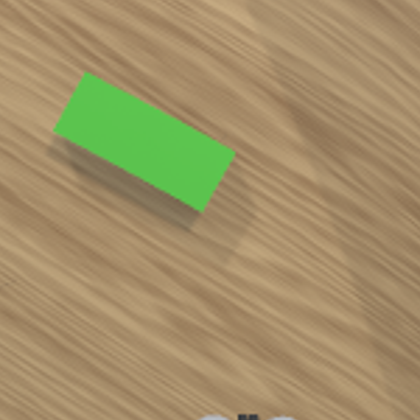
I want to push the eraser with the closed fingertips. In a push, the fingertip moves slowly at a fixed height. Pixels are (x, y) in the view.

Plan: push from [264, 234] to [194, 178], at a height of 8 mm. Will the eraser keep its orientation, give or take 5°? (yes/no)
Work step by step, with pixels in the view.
In the view, it goes mostly left.
The center of mass is at [145, 141].
The push's line passes through the center of mass.
Pushing left, through the center of mass, slides it with almost no turn.
Answer: yes
